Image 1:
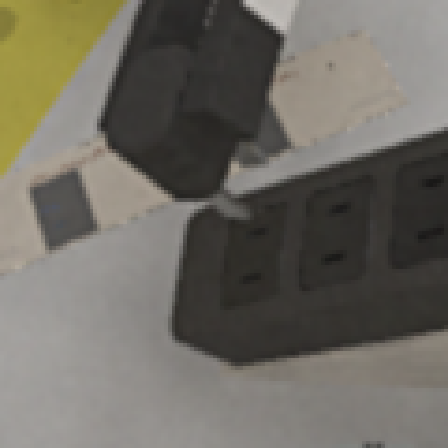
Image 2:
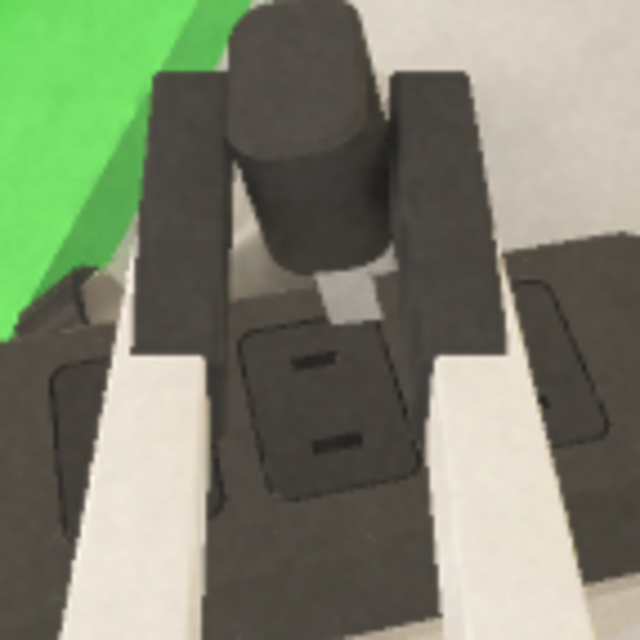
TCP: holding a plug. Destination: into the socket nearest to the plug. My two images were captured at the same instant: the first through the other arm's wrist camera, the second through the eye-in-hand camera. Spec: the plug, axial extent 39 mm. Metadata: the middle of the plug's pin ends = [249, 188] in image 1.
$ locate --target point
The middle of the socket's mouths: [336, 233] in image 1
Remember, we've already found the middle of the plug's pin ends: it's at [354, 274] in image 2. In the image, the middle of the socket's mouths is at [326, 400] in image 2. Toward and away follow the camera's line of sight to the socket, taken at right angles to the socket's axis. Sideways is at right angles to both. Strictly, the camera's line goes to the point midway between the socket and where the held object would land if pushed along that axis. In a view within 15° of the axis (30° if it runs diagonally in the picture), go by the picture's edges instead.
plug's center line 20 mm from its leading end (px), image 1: [200, 144]
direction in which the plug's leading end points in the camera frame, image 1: [0.40, 0.45, 0.80]
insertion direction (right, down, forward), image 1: [0.59, 0.42, 0.69]
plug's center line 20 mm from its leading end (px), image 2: [325, 175]
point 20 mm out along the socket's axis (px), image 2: [329, 312]
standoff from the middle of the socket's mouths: 27 mm
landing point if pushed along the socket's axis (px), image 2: [347, 396]
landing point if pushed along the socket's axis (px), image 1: [326, 236]

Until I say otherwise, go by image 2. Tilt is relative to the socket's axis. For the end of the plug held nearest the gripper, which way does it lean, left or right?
left

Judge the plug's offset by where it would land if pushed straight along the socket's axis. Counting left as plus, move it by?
3 mm

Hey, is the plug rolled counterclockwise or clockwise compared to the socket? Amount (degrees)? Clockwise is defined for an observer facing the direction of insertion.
clockwise, 12°

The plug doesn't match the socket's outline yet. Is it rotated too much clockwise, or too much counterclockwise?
It's rotated too much clockwise.

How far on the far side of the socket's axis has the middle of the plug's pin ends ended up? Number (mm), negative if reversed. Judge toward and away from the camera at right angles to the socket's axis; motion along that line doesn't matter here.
1
